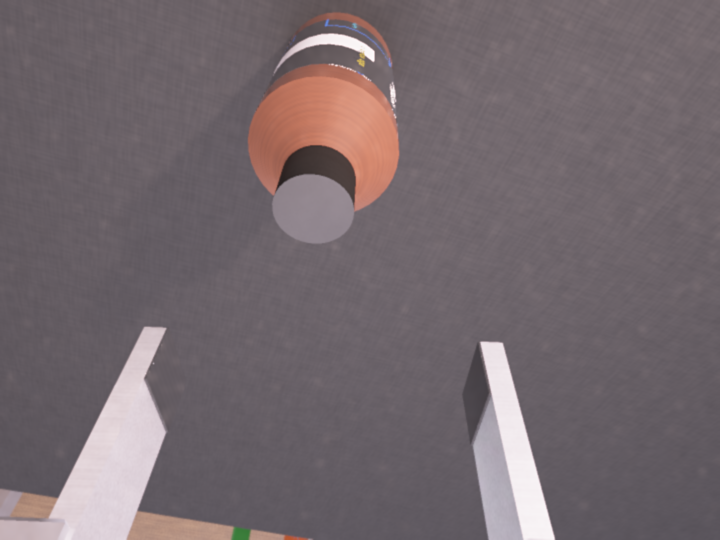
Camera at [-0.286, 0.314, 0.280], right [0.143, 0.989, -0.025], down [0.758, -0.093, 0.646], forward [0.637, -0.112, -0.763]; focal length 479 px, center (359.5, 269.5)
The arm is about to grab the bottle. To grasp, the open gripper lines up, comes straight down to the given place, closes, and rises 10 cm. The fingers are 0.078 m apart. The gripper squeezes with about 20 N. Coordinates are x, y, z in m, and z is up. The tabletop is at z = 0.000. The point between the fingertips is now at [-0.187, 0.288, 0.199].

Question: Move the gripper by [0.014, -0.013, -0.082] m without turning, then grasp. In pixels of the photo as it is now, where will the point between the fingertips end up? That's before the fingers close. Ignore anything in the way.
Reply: [316, 229]

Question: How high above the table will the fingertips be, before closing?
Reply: 0.116 m

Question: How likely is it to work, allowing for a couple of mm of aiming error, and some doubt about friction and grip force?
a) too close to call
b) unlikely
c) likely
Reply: b
